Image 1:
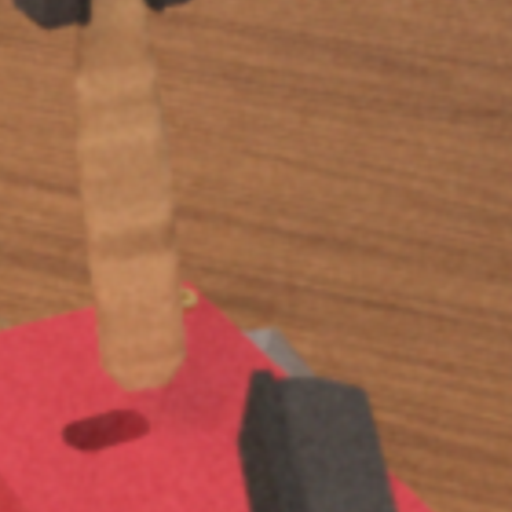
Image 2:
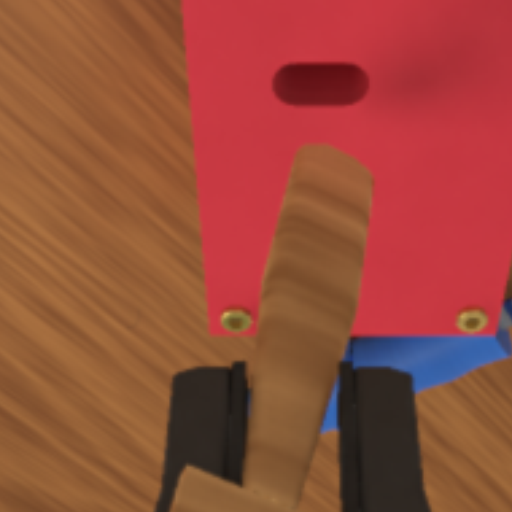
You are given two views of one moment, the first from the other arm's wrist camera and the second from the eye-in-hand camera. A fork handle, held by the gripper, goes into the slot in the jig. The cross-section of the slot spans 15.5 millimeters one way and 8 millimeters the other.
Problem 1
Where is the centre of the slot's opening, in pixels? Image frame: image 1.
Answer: (106, 430)

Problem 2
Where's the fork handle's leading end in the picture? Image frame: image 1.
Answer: (145, 383)

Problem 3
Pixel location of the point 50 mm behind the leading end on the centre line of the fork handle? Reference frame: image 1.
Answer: (115, 73)

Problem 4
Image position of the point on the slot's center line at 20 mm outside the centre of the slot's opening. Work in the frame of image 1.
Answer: (121, 328)

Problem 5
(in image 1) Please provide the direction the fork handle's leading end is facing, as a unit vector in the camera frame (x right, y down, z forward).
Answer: [0.16, 0.83, 0.53]

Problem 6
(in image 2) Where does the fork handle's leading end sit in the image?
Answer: (336, 159)

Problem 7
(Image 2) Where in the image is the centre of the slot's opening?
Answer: (320, 84)

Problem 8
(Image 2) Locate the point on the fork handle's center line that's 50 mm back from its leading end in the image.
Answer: (300, 342)

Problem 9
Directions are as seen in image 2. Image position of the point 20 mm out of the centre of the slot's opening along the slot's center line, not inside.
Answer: (322, 164)

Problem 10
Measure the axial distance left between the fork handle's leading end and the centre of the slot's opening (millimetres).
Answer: 12.3 mm

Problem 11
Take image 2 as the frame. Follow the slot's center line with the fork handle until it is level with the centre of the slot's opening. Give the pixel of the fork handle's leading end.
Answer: (334, 111)

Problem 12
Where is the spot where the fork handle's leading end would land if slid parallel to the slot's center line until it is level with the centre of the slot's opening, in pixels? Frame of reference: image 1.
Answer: (135, 444)

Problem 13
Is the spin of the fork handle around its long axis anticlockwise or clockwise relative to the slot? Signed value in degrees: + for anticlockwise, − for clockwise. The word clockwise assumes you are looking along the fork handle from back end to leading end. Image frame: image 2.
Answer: -24

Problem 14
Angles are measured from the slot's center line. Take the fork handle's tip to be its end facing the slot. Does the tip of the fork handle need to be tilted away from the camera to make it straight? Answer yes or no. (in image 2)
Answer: no

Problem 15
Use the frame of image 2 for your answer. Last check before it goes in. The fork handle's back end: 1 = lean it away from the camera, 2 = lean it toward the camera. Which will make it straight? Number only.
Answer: 1

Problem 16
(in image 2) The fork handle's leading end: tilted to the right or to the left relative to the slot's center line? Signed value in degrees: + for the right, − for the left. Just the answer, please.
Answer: 6

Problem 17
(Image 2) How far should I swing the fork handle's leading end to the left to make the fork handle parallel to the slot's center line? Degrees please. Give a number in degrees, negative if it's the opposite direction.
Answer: 6

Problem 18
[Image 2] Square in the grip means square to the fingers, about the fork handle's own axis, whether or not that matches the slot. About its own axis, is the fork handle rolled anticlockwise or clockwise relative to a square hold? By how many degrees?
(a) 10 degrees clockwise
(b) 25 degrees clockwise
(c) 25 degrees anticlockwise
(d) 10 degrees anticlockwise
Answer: b

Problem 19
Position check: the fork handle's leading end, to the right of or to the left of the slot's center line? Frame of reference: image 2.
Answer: Right

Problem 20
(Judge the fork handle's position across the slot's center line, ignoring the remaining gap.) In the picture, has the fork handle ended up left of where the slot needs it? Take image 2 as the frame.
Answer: No

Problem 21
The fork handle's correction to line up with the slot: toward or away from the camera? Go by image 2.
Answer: Toward
